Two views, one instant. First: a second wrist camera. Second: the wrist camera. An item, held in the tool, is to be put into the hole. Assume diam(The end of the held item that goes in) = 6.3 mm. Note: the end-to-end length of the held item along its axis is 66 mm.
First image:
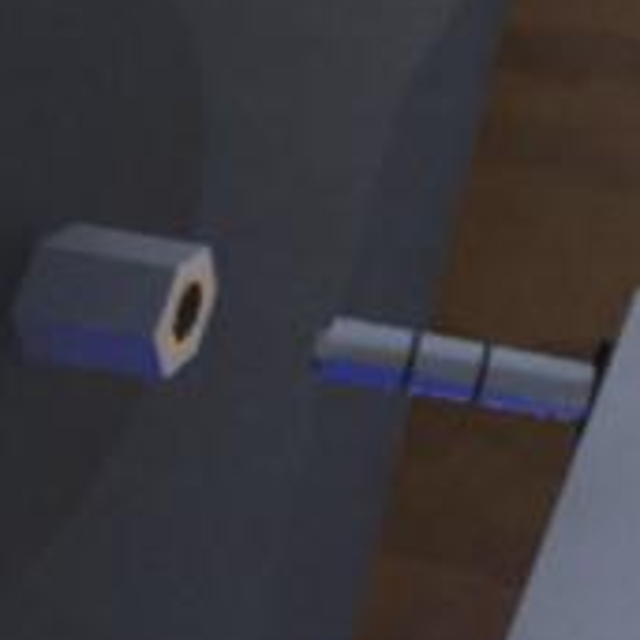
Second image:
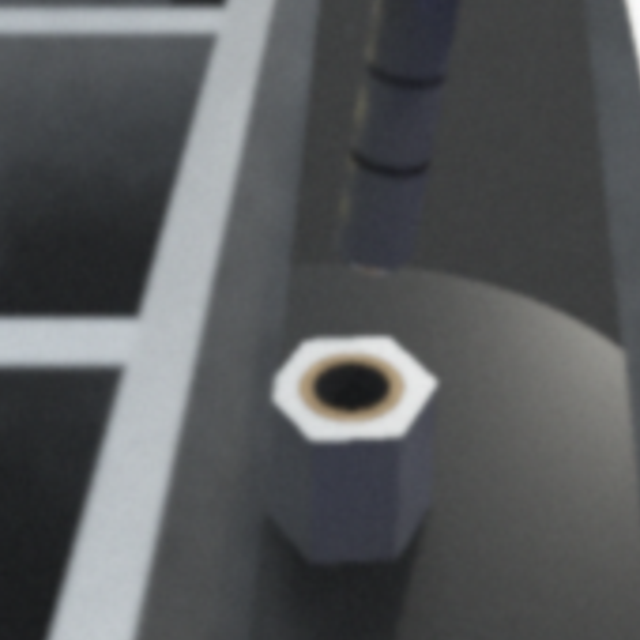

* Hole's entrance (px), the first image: (187, 311)
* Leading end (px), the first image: (317, 344)
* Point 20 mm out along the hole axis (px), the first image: (388, 344)
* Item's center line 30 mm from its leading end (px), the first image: (592, 393)
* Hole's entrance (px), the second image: (351, 386)
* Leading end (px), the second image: (371, 259)
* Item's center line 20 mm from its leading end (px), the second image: (412, 30)
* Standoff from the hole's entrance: 12.9 mm
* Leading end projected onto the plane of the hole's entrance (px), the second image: (368, 390)
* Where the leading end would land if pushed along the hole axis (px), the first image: (186, 323)
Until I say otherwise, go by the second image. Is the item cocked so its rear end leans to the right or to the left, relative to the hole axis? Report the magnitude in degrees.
Right, 8.0 deg
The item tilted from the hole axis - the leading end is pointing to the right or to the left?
Left
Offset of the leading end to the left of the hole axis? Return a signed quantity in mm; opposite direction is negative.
-1.4
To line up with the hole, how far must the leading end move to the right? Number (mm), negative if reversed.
-1.4
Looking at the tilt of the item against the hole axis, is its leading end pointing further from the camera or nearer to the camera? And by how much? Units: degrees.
Nearer, 5.2 deg
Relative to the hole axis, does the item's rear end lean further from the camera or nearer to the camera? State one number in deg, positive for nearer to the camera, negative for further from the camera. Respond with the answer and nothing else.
-5.2
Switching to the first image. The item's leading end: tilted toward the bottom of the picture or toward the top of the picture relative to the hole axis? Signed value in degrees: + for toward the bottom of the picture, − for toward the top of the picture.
-1.2
